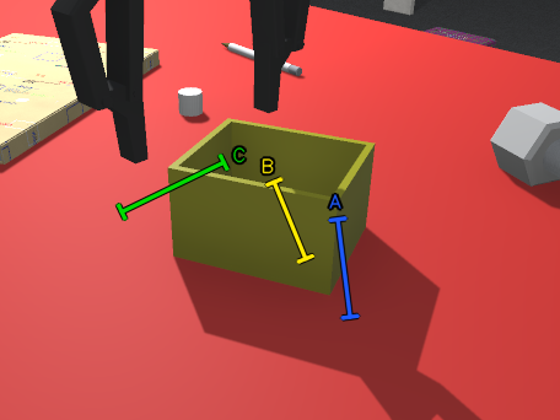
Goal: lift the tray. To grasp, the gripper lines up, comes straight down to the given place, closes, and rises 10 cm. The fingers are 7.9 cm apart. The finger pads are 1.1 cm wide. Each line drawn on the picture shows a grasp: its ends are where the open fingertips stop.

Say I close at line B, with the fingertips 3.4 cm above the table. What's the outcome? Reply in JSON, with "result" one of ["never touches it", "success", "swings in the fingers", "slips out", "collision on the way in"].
{"result": "success"}
